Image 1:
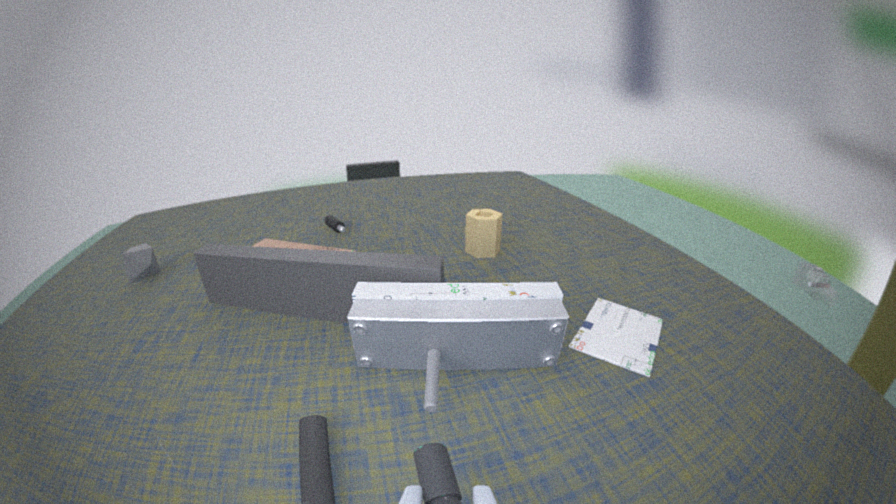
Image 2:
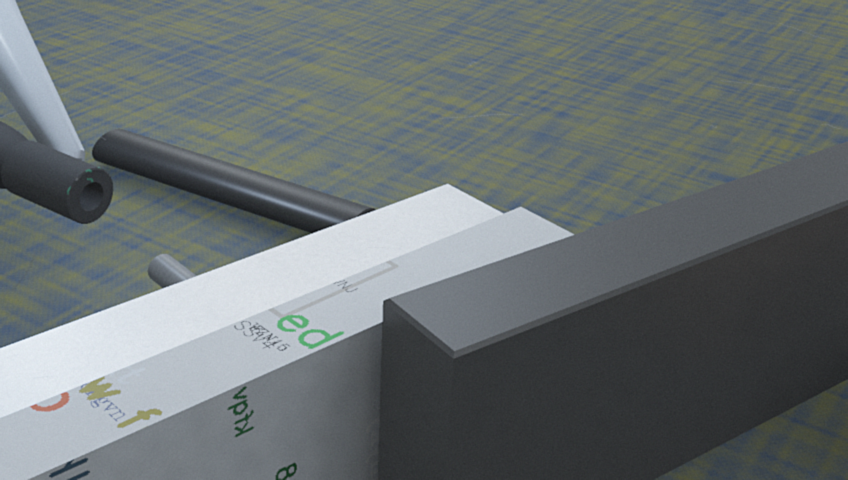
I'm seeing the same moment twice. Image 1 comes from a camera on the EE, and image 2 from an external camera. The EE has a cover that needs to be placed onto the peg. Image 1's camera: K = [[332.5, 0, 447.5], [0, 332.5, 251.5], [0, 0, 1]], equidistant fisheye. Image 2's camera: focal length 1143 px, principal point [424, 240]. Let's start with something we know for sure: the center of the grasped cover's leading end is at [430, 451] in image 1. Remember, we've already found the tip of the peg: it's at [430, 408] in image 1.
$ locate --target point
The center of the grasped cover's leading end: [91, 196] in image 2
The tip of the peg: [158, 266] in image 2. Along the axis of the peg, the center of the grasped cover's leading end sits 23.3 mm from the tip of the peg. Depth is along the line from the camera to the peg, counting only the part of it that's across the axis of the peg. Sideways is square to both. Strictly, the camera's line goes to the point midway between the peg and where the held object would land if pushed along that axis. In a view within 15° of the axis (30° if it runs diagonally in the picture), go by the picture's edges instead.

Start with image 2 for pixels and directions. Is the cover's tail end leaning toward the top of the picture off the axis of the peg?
No
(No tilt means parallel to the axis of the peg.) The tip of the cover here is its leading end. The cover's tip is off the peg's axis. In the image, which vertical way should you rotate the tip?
Down
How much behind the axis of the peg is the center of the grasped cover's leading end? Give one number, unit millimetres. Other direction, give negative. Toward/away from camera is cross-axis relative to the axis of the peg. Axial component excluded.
-4.6
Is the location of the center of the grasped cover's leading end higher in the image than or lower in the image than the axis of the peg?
Higher
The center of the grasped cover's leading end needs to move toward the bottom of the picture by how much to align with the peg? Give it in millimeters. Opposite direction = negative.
2.6
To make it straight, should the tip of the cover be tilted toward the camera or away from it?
The tip should be tilted 9.2° toward the camera.
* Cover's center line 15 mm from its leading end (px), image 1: [439, 488]
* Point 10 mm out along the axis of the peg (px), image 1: [429, 429]
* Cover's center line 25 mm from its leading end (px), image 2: [8, 160]
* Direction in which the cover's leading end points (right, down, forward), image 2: [0.82, 0.31, -0.47]
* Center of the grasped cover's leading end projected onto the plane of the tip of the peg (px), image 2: [152, 243]
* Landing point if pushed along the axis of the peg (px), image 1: [432, 400]
